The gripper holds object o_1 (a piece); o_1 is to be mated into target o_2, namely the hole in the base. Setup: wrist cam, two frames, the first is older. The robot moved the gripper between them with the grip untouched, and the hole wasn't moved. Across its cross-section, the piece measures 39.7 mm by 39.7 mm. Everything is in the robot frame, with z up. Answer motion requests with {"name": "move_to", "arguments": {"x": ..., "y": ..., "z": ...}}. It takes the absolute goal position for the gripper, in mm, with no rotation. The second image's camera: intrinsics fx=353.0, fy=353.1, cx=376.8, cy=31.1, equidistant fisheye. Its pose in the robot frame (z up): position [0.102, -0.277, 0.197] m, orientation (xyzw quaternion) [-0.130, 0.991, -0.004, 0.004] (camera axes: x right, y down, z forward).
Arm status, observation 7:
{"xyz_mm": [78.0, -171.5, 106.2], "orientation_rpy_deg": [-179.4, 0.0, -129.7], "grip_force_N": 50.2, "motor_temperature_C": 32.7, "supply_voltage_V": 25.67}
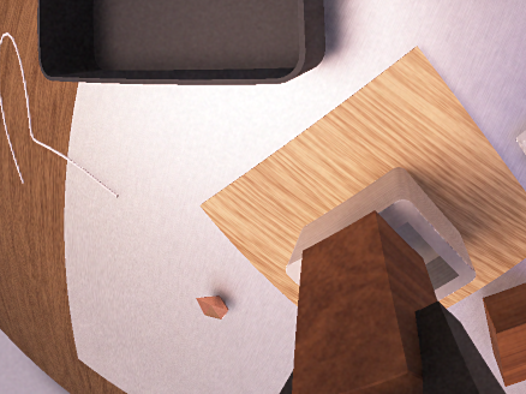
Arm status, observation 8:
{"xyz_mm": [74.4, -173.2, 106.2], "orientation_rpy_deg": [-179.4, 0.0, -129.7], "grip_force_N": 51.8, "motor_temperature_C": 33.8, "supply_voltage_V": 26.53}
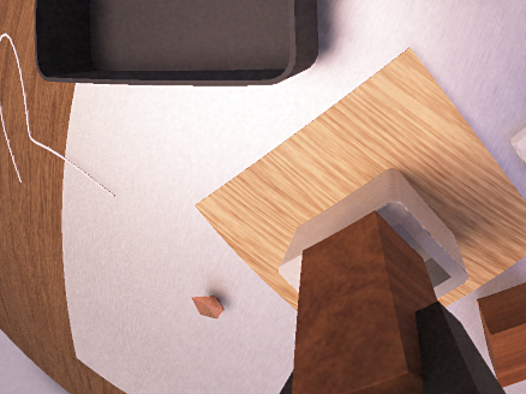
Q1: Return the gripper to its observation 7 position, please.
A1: {"name": "move_to", "arguments": {"x": 78.0, "y": -171.5, "z": 106.2}}

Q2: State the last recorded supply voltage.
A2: 26.53 V

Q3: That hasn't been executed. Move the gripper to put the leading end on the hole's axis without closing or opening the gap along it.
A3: {"name": "move_to", "arguments": {"x": 57.8, "y": -157.4, "z": 106.2}}

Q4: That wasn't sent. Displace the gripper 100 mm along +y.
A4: {"name": "move_to", "arguments": {"x": 74.4, "y": -73.2, "z": 106.2}}
